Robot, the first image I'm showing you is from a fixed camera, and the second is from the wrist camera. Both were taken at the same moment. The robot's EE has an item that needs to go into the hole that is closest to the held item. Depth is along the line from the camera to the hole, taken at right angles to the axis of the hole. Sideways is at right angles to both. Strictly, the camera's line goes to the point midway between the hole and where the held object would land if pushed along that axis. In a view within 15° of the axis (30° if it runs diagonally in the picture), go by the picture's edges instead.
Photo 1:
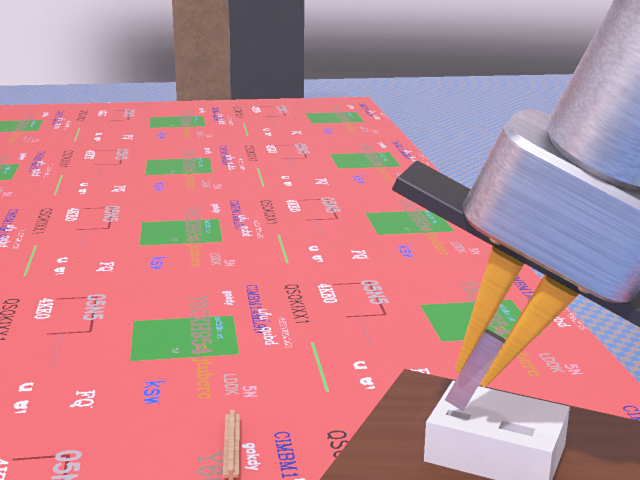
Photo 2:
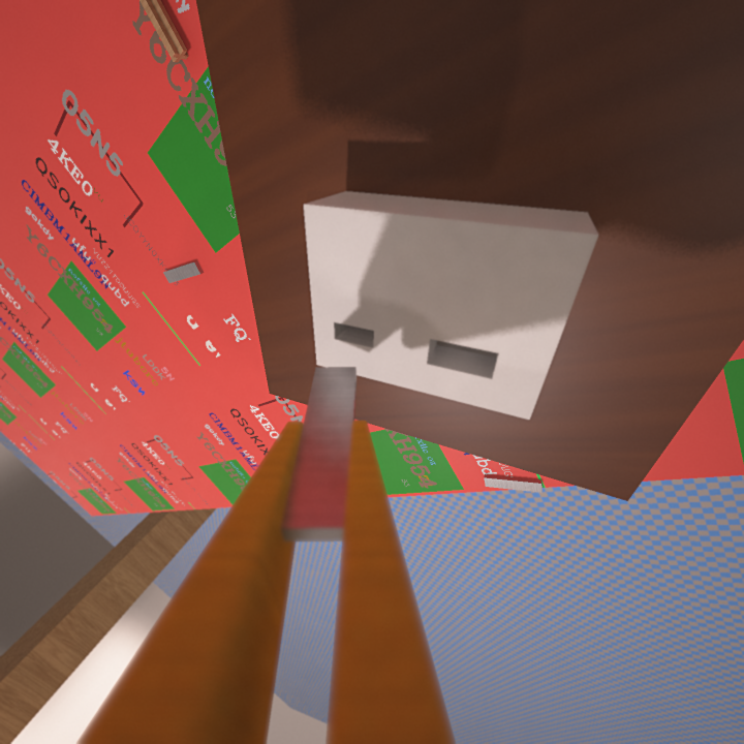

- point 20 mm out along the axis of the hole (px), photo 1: (461, 372)
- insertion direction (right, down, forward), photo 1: [-0.01, 0.93, 0.36]
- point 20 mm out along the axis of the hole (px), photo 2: (308, 383)
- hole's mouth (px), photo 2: (353, 335)
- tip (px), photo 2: (336, 373)
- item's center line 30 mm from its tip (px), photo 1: (487, 349)
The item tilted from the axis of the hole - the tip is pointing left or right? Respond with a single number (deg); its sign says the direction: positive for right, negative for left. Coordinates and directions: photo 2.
-19
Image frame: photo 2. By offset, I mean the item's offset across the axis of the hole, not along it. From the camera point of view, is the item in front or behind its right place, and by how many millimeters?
Behind, 5 mm
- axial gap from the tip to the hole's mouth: 8 mm
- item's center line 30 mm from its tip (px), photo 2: (320, 490)
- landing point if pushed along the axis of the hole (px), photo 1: (453, 421)
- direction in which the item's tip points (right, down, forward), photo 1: [-0.35, 0.80, 0.49]
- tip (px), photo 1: (454, 403)
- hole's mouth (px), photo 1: (458, 414)
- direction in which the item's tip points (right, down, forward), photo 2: [0.00, -0.59, 0.81]
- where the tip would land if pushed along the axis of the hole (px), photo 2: (352, 355)
